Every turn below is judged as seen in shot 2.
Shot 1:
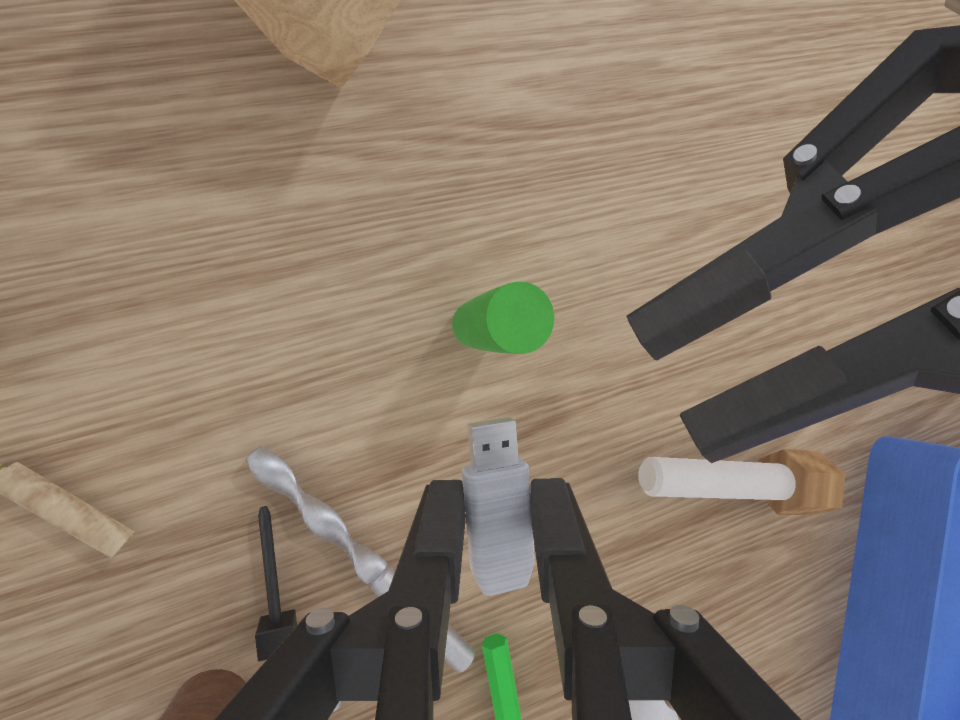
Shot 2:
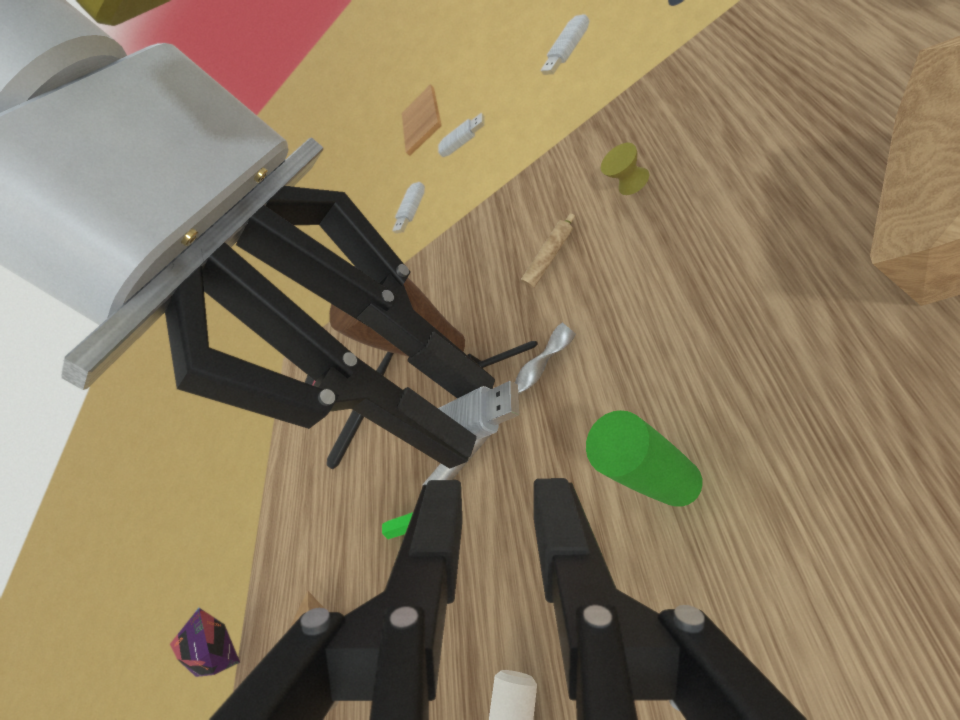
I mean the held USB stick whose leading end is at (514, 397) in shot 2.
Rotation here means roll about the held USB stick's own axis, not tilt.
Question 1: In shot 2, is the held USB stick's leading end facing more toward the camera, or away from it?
toward
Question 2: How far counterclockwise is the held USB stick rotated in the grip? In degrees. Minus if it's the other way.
+18
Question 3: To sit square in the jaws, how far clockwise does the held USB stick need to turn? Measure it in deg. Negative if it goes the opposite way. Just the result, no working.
+18
